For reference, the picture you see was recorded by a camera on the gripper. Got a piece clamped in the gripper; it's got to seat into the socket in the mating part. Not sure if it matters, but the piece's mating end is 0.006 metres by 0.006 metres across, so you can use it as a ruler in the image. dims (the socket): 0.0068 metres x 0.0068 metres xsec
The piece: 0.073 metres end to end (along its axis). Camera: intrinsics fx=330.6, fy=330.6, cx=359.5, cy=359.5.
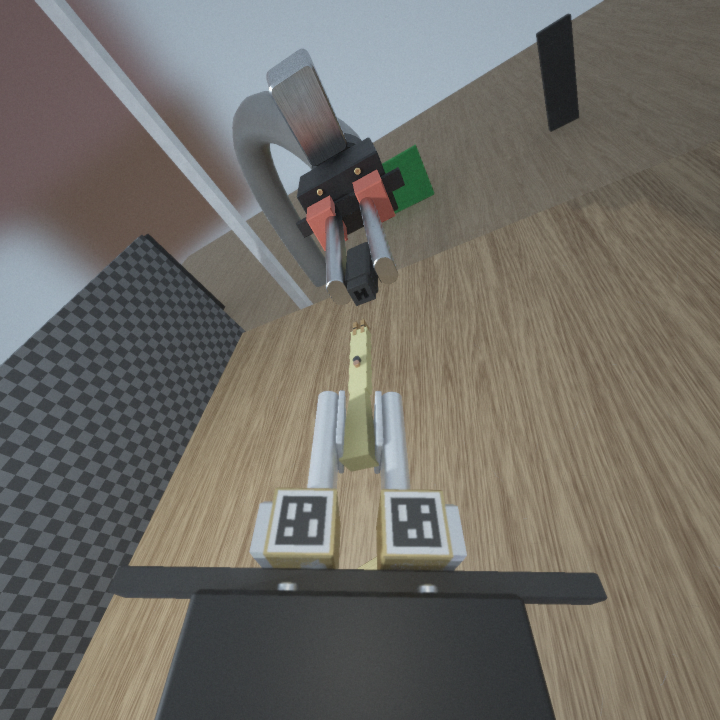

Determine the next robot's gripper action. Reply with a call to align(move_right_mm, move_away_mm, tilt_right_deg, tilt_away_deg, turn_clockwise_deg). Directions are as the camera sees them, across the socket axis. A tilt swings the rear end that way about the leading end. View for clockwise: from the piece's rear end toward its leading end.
align(0.0, 0.0, 0, 0, 0)
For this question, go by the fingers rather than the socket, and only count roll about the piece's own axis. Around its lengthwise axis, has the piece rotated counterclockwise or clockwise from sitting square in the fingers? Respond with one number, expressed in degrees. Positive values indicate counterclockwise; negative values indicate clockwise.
+26
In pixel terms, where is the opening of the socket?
(361, 294)
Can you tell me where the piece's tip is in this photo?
(361, 324)
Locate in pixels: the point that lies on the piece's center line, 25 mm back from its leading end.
(360, 361)
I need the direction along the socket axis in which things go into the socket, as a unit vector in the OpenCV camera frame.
[0.01, -0.72, 0.69]
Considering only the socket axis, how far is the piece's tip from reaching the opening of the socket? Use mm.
25.8 mm
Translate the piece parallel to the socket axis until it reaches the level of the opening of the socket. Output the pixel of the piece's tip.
(361, 294)
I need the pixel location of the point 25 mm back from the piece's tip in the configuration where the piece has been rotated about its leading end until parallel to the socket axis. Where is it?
(360, 361)
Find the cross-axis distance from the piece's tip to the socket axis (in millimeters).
0.0
